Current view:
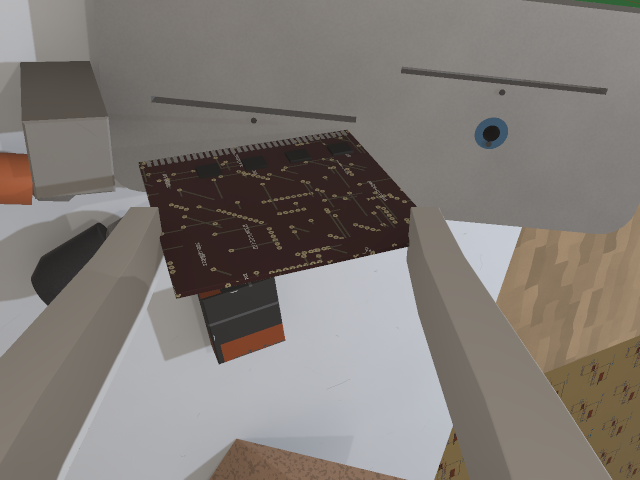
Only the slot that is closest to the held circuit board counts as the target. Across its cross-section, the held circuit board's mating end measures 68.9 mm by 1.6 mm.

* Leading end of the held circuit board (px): (248, 147)
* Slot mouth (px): (254, 109)
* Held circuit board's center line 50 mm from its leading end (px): (299, 233)
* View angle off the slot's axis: 20°
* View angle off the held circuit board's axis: 31°
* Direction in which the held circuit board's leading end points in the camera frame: [-0.36, -0.57, 0.74]
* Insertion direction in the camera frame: [0.00, -0.52, 0.86]
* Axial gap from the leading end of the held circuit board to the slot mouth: 17 mm
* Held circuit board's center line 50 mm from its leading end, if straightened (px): (227, 222)
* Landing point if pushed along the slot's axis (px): (253, 128)

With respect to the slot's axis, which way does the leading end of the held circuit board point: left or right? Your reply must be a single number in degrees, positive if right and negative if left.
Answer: -22

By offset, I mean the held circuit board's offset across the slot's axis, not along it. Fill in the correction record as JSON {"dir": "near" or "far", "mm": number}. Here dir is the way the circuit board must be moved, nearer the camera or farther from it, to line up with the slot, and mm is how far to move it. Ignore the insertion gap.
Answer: {"dir": "near", "mm": 7}

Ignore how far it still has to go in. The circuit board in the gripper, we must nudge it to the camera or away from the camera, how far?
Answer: To the camera, 7 mm.

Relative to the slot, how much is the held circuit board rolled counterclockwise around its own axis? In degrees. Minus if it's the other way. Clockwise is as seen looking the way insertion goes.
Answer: 6

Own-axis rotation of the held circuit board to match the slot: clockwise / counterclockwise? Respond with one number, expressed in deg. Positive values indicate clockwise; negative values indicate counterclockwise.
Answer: 6
